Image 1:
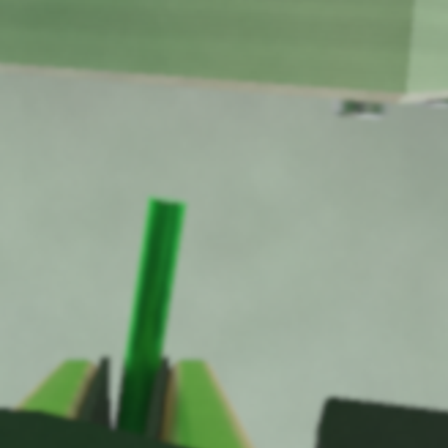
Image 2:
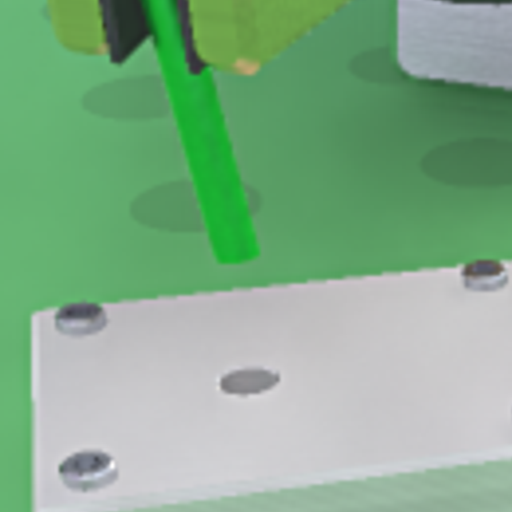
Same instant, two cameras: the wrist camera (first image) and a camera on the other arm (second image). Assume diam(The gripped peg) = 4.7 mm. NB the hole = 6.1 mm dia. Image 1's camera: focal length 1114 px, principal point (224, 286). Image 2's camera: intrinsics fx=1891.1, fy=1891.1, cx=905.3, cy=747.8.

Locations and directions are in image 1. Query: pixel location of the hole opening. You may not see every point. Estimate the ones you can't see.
(163, 76)
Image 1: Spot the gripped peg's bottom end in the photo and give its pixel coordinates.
(167, 199)
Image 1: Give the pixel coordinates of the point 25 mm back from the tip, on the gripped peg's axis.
(136, 401)
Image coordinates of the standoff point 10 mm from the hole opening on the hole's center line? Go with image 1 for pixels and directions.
(160, 162)
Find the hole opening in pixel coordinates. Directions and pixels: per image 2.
(248, 379)
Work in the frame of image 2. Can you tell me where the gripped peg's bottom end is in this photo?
(237, 255)
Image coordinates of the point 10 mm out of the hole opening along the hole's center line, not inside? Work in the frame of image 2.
(231, 294)
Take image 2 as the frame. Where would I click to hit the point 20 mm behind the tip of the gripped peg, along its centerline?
(183, 59)
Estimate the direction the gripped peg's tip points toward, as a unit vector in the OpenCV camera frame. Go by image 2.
[0.05, 0.80, 0.60]
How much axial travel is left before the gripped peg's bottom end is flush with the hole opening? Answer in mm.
14.2 mm
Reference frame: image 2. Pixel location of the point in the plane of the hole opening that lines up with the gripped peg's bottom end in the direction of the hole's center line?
(260, 376)
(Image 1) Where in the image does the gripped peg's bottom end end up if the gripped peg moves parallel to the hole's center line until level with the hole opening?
(173, 77)
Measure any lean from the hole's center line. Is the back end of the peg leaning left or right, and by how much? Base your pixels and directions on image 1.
Left, 6°
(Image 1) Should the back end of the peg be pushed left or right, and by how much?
Right, 6°
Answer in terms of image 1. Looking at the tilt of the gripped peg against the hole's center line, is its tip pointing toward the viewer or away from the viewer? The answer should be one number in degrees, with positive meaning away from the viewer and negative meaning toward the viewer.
3
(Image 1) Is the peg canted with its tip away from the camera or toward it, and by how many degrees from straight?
Tip away from the camera, 3°
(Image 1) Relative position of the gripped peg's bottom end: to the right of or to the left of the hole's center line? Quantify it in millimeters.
right, 1.1 mm
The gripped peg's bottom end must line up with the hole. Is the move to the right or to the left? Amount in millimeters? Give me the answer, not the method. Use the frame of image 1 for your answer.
left, 1.1 mm
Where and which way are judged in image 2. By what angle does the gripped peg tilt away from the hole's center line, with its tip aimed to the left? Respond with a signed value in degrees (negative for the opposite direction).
-4
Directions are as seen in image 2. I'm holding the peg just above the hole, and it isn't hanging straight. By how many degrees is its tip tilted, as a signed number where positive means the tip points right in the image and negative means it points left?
4°
